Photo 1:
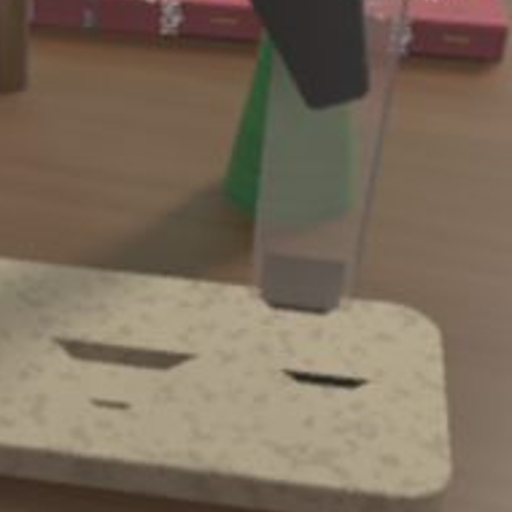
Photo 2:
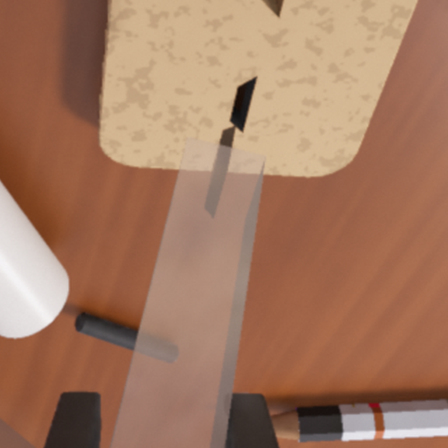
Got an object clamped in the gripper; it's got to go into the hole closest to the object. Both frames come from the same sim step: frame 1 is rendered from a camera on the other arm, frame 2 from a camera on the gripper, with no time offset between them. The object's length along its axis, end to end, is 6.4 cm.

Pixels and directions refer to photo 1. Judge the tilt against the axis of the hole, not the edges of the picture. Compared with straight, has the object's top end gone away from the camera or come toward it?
Toward
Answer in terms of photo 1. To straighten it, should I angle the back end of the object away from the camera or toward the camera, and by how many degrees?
Away from the camera, 12.6 degrees
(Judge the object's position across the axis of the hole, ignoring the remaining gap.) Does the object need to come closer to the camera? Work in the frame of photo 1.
No.
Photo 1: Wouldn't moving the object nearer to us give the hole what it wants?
No
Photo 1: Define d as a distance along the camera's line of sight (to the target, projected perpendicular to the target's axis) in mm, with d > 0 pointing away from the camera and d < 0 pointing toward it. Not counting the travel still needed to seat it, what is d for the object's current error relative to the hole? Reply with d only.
-5.9
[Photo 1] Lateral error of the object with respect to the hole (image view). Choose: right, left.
Left
